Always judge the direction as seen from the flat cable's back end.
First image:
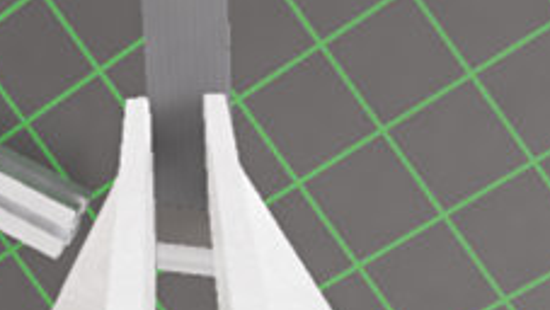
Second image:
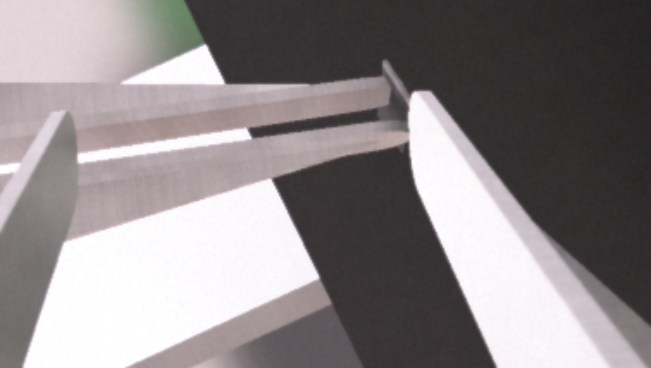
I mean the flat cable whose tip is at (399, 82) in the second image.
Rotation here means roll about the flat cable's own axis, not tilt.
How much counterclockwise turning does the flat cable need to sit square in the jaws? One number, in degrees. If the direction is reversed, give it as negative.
+22

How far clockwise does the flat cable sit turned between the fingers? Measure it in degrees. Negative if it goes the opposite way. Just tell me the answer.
+22
